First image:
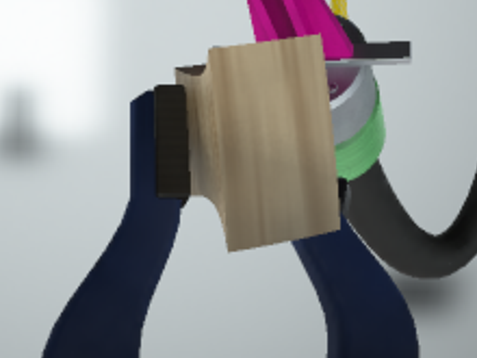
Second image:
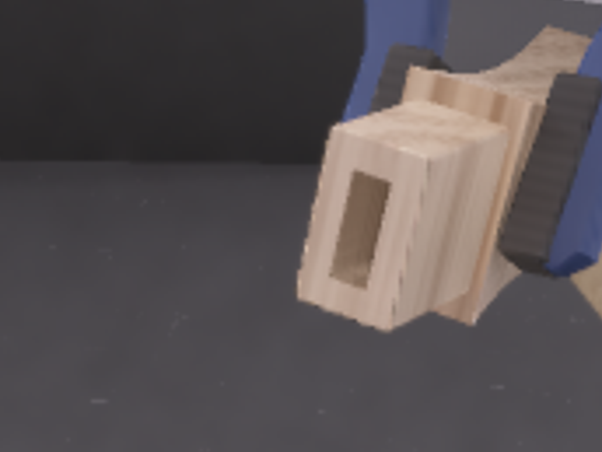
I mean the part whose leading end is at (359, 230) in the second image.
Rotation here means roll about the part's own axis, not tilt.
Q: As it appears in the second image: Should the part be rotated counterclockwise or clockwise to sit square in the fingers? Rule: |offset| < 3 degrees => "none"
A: Counterclockwise
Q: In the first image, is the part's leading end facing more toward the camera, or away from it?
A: Away
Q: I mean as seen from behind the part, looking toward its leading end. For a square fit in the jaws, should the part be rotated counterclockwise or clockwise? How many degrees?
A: 6 degrees clockwise
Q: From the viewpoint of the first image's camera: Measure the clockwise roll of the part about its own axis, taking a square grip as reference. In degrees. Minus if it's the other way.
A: -6
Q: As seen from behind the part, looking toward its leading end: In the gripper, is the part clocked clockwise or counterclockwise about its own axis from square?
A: Counterclockwise
